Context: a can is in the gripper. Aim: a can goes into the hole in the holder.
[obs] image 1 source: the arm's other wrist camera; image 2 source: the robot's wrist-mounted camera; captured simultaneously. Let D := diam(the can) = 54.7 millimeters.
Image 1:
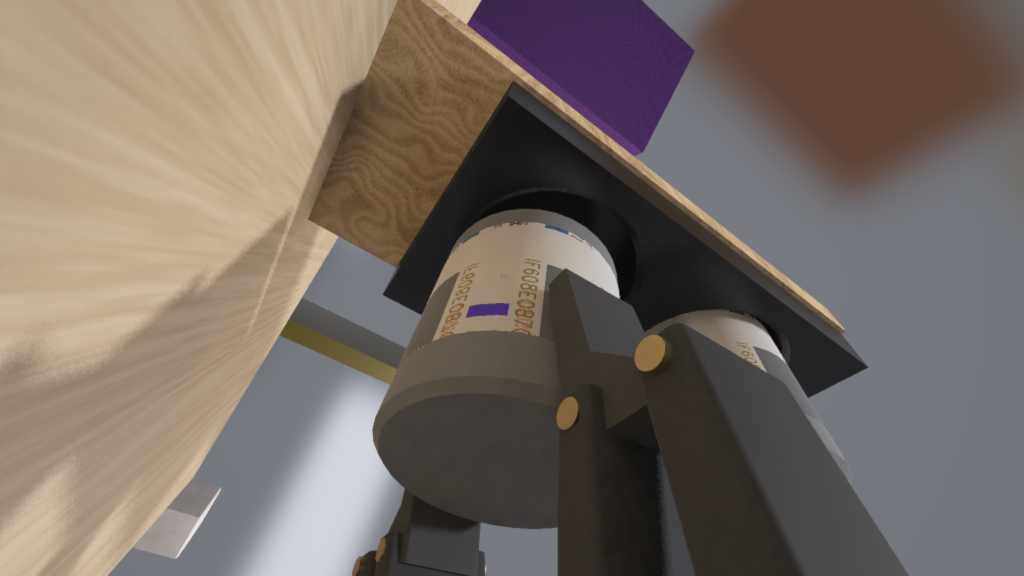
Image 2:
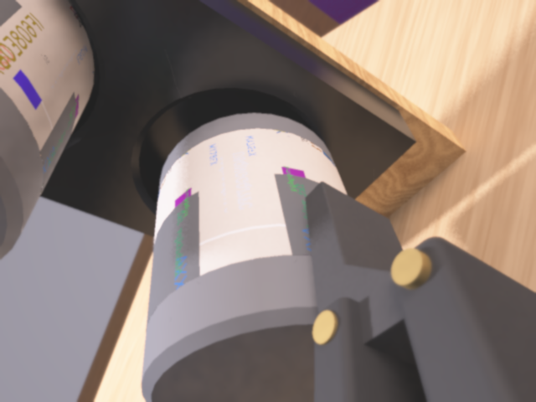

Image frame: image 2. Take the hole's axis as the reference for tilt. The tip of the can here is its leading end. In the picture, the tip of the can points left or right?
left
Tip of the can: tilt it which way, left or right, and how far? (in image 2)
4° to the right
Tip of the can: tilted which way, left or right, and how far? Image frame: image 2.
4° to the left
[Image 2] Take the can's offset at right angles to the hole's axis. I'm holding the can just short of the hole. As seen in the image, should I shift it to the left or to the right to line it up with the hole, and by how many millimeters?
To the left, 5 mm
